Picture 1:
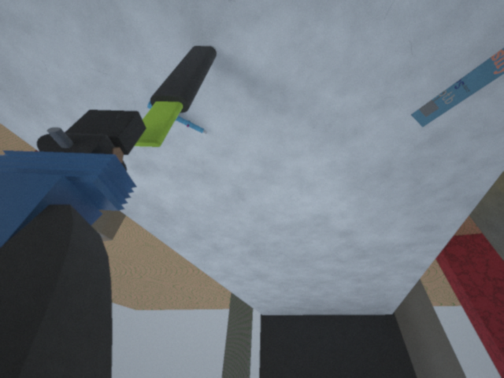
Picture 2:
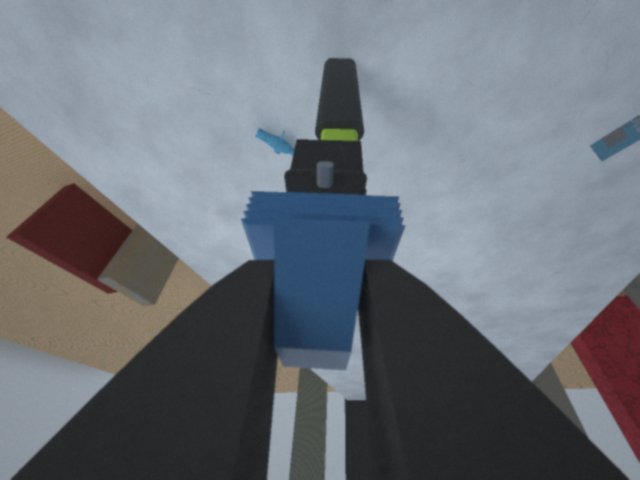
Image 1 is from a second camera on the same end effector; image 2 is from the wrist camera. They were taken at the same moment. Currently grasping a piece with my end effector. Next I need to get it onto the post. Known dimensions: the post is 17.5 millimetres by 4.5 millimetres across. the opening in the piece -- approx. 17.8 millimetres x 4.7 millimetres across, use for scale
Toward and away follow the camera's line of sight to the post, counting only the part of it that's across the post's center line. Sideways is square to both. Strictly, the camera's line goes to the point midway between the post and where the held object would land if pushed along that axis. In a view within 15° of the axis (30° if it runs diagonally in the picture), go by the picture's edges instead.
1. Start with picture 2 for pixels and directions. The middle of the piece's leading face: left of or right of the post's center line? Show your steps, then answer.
Leading end at (328, 151), post at (339, 183)
Gap along the axis ≈ 1.1 mm
Pushed straight on, it lands at (328, 149)
Its miss has a component of 11.4 px left
Scale that way ≈ 2.7 px/mm
Offset = 11.4 / 2.7 = 4.2 mm
Final answer: Left
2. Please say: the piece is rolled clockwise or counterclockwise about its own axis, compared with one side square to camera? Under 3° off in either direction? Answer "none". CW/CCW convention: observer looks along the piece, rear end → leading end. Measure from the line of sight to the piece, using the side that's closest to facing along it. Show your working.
Across its leading end, its midline runs from (297, 150) to (360, 152)
Square to the camera, that would run from (297, 149) to (359, 153)
So it's rolled about 2° counterclockwise
Final answer: none
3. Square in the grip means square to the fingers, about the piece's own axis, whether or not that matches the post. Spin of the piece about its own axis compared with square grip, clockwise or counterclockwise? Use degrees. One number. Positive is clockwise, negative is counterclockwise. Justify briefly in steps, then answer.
Across its leading end, its midline runs from (297, 150) to (360, 152)
Square in the fingers, that would run from (297, 150) to (360, 152)
So it's rolled about 0°
Final answer: 0
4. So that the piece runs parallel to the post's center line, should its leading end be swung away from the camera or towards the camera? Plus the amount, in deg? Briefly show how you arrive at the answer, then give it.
Leading end at (328, 151)
50 mm back along its center line: (319, 273)
If it were straight, that would be at (321, 270)
The difference has a component of 3.4 px away from the camera
At about 2.56 px/mm, that's 3.4 / 2.56 = 1.3 mm
Its rear end leans asin(1.3 / 50) = 1° that way, so its leading end points towards the camera
Final answer: Away, 1°
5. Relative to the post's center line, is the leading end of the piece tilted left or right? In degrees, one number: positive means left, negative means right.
0
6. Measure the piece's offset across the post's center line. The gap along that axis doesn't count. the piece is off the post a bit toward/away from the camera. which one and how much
toward, 14.3 mm
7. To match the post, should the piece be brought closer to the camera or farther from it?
Farther
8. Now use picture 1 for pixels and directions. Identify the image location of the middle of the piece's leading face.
(118, 119)
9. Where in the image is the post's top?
(142, 144)
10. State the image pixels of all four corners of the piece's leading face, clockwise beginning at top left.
(88, 109), (138, 110), (147, 128), (100, 127)
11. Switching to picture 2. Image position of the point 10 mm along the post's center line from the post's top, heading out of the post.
(338, 200)
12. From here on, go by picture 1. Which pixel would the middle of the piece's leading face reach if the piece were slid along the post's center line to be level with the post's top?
(120, 117)
